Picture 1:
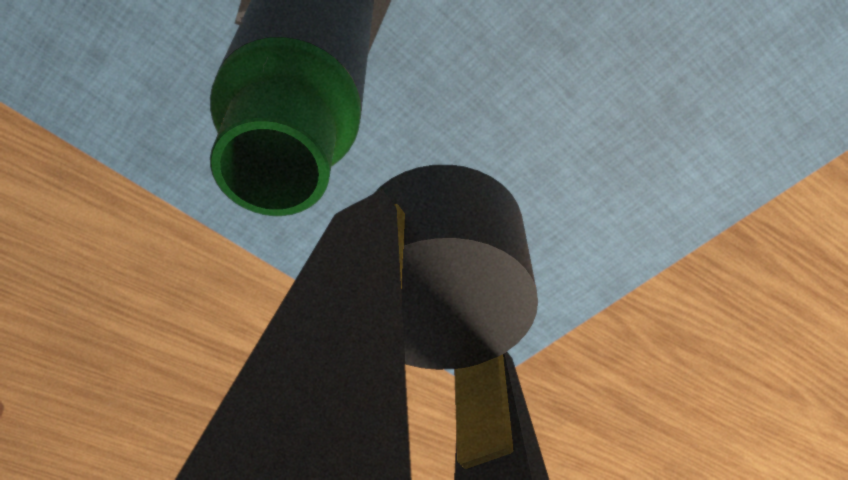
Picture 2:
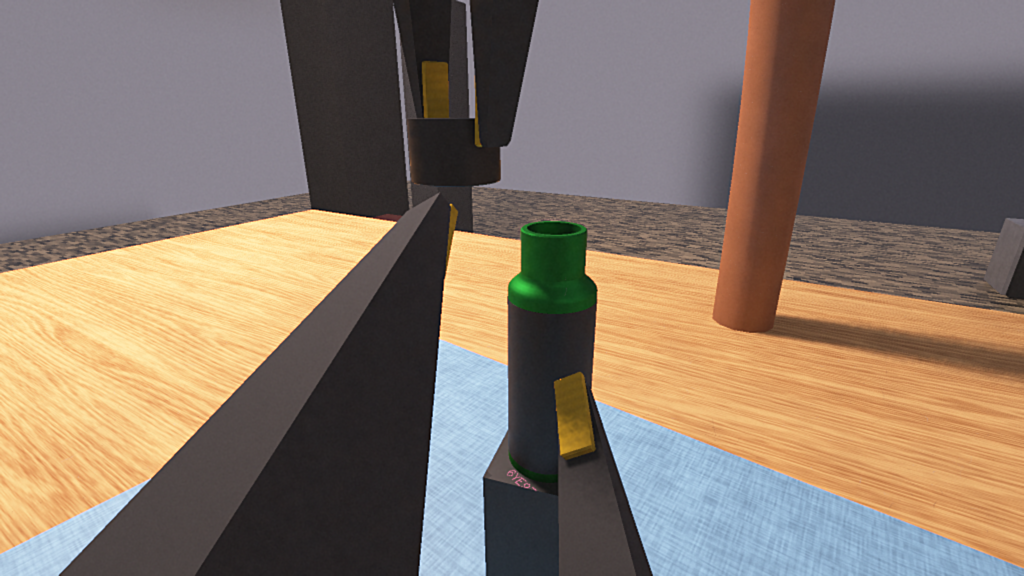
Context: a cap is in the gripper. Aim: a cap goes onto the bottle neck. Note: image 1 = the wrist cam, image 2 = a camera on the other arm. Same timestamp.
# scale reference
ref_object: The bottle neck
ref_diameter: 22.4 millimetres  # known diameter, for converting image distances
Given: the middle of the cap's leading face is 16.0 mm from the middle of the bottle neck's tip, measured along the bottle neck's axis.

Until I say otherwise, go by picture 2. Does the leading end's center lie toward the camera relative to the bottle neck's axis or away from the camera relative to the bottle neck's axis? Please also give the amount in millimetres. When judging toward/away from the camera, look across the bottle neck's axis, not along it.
toward, 1 mm
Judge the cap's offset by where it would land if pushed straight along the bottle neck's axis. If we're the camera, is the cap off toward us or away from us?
toward us
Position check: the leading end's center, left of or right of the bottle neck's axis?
left
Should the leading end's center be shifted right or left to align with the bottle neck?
right
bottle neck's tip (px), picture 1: (269, 171)
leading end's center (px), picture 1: (441, 231)
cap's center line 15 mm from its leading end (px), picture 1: (444, 292)
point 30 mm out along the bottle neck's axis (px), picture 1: (239, 280)
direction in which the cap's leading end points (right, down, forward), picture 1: [-0.02, -0.64, 0.77]
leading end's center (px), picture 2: (456, 180)
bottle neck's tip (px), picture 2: (554, 228)
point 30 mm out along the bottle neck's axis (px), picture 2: (556, 134)
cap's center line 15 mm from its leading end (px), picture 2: (454, 131)
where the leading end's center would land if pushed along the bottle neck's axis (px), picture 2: (458, 229)
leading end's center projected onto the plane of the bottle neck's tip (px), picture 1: (438, 178)
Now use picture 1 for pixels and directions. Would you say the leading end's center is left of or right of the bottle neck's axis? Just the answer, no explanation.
right
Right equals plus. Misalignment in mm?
32 mm
